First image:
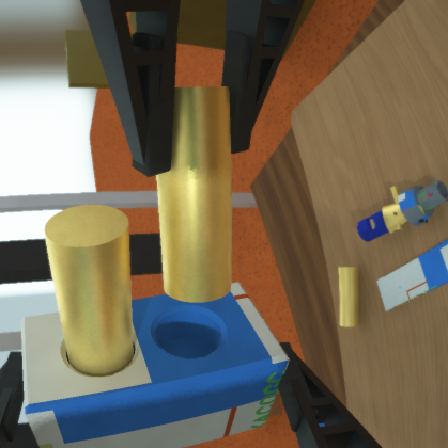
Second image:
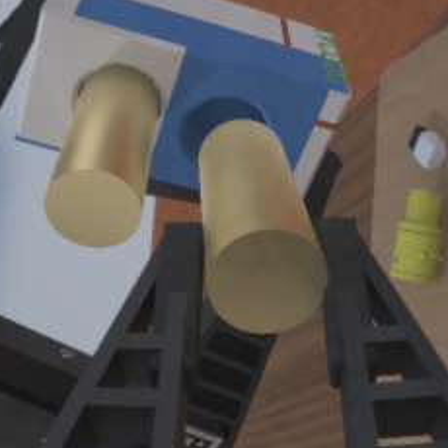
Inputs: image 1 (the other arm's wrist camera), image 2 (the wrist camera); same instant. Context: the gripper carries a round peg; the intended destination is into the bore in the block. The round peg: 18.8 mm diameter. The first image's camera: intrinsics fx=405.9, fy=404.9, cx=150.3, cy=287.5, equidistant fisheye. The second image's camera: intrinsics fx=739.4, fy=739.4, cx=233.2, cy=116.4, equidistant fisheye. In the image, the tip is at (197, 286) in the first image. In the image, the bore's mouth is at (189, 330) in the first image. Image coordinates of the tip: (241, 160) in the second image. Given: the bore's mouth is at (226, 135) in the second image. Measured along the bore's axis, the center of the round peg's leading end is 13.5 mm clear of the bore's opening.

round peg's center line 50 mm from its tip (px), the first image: (190, 100)
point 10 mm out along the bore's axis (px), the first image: (191, 304)
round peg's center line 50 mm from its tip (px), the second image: (266, 273)
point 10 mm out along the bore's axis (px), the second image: (226, 159)
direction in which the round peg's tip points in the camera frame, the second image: [-0.07, -0.30, 0.95]
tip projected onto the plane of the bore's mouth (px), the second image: (240, 128)
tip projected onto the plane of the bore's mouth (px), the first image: (194, 321)

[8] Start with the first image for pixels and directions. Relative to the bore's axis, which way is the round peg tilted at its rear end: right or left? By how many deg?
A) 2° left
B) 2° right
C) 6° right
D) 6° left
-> D

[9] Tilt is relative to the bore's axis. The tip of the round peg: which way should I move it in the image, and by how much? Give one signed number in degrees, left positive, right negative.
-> 6°

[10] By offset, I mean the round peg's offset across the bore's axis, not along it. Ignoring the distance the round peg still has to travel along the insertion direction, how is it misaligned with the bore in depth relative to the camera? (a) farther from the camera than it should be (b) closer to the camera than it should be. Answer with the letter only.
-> a

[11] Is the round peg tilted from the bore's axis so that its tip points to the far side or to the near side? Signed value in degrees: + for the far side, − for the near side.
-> -12

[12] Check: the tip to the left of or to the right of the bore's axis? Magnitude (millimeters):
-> right, 1 mm

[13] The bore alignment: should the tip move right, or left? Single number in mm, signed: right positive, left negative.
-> -1

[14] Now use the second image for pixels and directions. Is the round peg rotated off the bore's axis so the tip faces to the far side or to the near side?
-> far side
